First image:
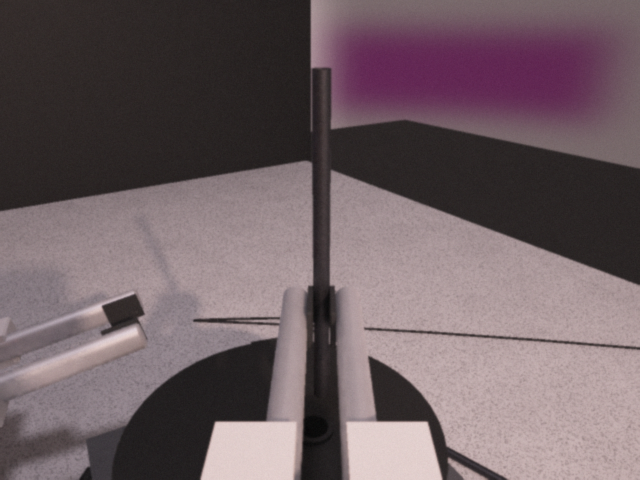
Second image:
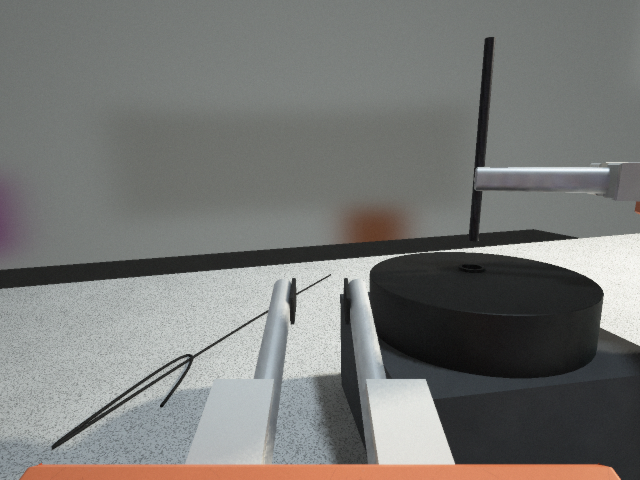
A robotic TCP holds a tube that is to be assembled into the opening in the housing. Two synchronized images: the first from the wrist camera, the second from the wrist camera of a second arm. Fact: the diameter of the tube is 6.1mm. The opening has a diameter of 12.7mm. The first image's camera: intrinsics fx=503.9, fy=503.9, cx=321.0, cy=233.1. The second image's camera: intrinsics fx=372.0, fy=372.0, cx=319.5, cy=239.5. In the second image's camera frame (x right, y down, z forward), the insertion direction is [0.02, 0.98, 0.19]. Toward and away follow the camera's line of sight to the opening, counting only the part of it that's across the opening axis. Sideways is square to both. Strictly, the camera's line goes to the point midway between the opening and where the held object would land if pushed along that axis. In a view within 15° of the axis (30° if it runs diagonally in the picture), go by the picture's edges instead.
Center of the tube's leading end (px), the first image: (321, 392)
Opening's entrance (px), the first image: (313, 426)
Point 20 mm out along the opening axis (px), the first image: (313, 387)
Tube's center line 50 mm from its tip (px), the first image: (321, 283)
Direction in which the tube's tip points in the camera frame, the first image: [0.00, 0.91, 0.41]
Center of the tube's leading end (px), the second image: (473, 240)
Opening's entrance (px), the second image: (471, 266)
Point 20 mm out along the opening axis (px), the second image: (473, 237)
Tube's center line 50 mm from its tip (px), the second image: (479, 164)
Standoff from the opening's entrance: 17.4 mm
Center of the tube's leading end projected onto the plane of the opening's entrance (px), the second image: (471, 265)
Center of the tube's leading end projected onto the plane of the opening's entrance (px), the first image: (321, 426)
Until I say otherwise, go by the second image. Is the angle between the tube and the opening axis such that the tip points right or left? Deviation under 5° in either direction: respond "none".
none
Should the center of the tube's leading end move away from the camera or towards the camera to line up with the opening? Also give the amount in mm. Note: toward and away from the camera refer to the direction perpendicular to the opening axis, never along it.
Towards, 3.2 mm
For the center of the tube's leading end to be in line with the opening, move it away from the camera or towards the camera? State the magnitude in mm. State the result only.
Towards, 3.2 mm
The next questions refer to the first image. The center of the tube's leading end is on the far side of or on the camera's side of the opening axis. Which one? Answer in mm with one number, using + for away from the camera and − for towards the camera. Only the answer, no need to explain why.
-0.1
